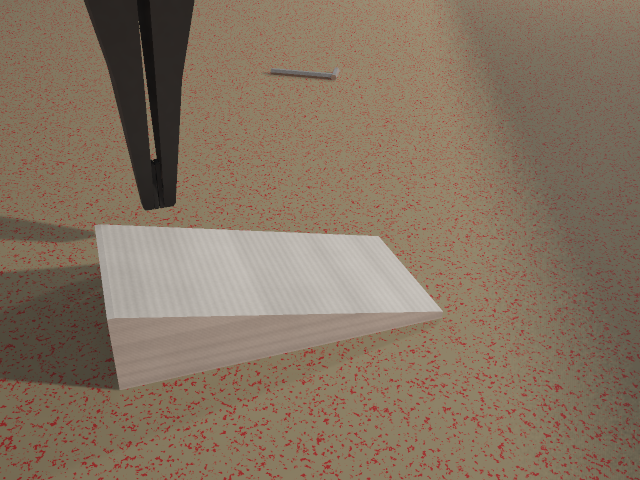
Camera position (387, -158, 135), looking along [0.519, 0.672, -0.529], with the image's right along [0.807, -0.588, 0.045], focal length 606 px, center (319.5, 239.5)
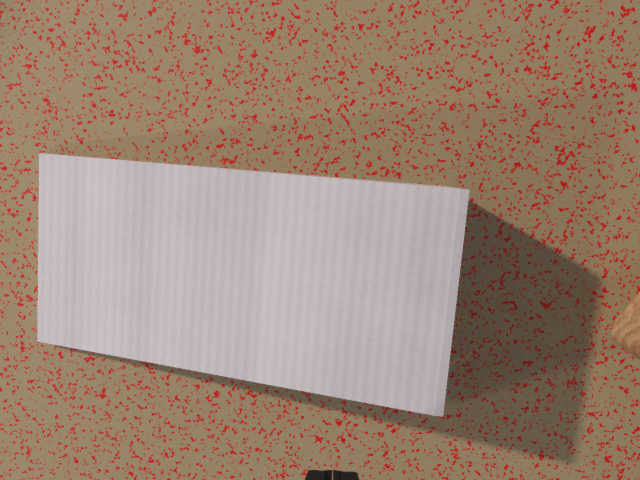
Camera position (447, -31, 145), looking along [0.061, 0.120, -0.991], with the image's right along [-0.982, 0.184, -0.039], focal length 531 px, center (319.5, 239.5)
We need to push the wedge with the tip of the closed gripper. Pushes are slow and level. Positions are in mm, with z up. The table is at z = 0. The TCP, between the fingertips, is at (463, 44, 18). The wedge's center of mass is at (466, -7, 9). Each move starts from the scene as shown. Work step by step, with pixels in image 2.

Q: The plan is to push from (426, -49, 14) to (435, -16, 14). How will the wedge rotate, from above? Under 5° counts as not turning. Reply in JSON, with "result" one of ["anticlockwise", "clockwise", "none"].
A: Center of mass: (286, 275)
Path: (412, 82) to (398, 222)
Looking along the push, its line passes 27 mm left of the center of mass.
Pushing on the left turns it clockwise.
Answer: {"result": "clockwise"}

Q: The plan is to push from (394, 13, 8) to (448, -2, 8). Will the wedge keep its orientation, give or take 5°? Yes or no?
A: Center of mass: (286, 275)
Path: (574, 301) to (358, 283)
The line of the push goes through the center of mass.
That leaves almost no lever to turn it.
Answer: Yes

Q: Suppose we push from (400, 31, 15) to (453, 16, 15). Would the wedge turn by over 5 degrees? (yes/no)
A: Center of mass: (286, 275)
Path: (569, 382) to (352, 361)
Looking along the push, its line passes 19 mm left of the center of mass.
Pushing on the left turns it clockwise.
Answer: yes

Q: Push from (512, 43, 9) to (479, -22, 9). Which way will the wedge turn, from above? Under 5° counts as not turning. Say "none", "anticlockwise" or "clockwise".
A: Center of mass: (286, 275)
Path: (160, 479) to (227, 228)
Looking along the push, its line passes 18 mm left of the center of mass.
Pushing on the left turns it clockwise.
Answer: clockwise

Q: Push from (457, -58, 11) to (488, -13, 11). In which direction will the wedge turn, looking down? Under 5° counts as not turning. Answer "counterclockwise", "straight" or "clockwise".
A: Center of mass: (286, 275)
Path: (282, 71) to (198, 271)
Looking along the push, its line passes 21 mm right of the center of mass.
Pushing on the right turns it counterclockwise.
Answer: counterclockwise

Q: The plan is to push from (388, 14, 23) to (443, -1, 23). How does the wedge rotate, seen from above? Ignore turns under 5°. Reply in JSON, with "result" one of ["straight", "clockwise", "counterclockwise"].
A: Center of mass: (286, 275)
Path: (628, 317) to (381, 295)
The line of the push goes through the center of mass.
That leaves almost no lever to turn it.
Answer: {"result": "straight"}

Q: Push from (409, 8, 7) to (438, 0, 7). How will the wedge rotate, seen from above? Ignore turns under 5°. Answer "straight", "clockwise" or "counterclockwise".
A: Center of mass: (286, 275)
Path: (509, 292) to (395, 282)
The line of the push goes through the center of mass.
That leaves almost no lever to turn it.
Answer: straight
